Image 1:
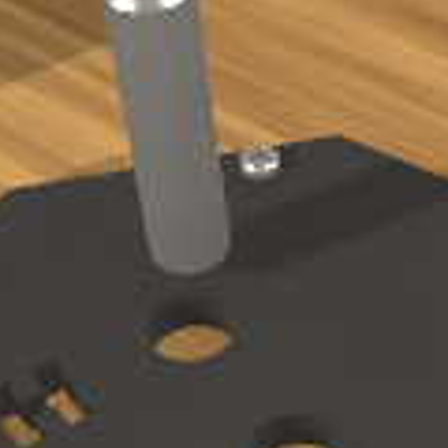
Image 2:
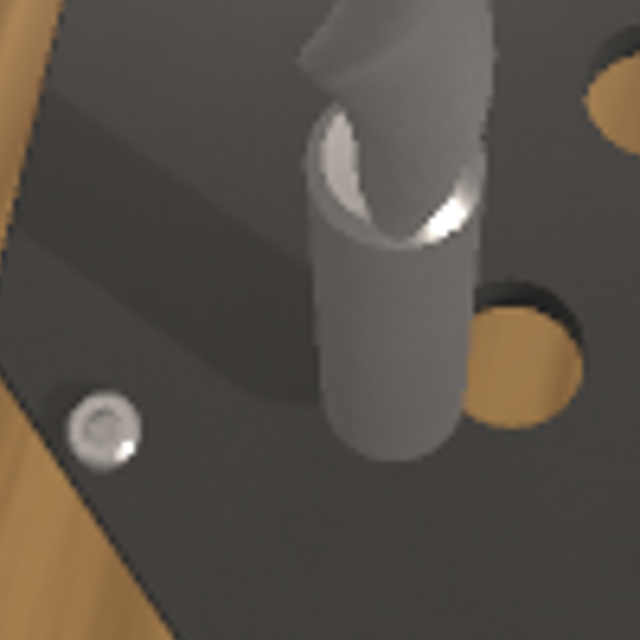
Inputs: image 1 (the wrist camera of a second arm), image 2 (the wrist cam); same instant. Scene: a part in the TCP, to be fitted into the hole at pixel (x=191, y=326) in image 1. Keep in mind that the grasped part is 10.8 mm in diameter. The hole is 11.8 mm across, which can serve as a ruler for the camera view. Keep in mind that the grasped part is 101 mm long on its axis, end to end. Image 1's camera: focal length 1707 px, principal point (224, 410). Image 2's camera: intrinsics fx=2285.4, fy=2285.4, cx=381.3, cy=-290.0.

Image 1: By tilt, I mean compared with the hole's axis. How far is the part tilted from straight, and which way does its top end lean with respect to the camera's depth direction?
2 degrees, top end toward the camera
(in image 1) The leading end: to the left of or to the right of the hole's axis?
Right
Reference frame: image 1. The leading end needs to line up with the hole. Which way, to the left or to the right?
Left
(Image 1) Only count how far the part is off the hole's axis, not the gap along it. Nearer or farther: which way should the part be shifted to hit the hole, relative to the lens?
Nearer
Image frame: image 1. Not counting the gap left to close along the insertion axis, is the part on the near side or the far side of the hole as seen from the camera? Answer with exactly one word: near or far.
far
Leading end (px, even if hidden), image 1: (190, 248)
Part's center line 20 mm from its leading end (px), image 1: (172, 138)
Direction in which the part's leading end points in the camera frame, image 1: [0.10, 0.61, 0.79]
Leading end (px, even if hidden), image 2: (393, 393)
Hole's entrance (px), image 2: (510, 352)
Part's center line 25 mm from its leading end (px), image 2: (394, 276)
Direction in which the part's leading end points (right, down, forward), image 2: [0.00, 0.56, 0.83]
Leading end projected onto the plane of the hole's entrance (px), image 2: (395, 411)
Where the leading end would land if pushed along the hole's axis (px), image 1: (193, 271)
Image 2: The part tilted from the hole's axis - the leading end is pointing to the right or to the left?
Left
